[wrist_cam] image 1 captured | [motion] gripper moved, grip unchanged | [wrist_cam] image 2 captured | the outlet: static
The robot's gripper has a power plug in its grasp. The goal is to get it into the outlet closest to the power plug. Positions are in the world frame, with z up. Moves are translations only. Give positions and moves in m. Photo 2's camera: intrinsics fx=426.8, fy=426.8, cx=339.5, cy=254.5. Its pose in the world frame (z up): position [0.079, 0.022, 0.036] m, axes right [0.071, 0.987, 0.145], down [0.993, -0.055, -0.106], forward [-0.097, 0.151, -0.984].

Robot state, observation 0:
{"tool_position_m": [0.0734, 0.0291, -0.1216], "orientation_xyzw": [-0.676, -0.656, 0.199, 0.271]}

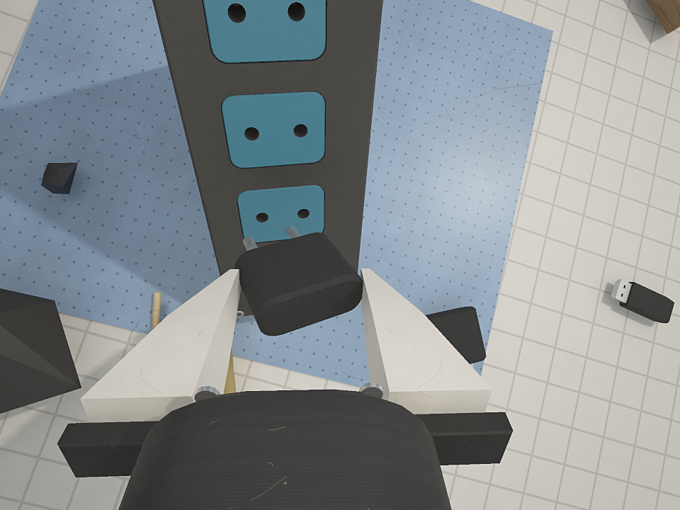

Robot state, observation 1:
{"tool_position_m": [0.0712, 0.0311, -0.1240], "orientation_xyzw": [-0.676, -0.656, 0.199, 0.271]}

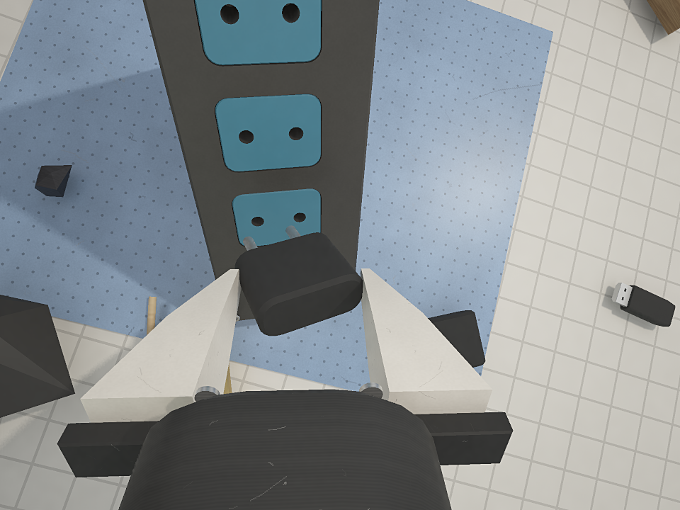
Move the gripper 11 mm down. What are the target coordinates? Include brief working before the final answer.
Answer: Now at [0.0712, 0.0311, -0.1240]
Move by [0.0000, 0.0000, -0.0110]
x: 0.0712 + 0.0000 = 0.0712
y: 0.0311 + 0.0000 = 0.0311
z: -0.1240 - 0.0110 = -0.1350
Answer: [0.0712, 0.0311, -0.1350]

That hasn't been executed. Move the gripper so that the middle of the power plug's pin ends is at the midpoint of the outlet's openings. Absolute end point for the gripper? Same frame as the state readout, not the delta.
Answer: [0.0632, 0.0358, -0.1320]

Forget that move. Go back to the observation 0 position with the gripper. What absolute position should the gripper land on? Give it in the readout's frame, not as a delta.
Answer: [0.0734, 0.0291, -0.1216]
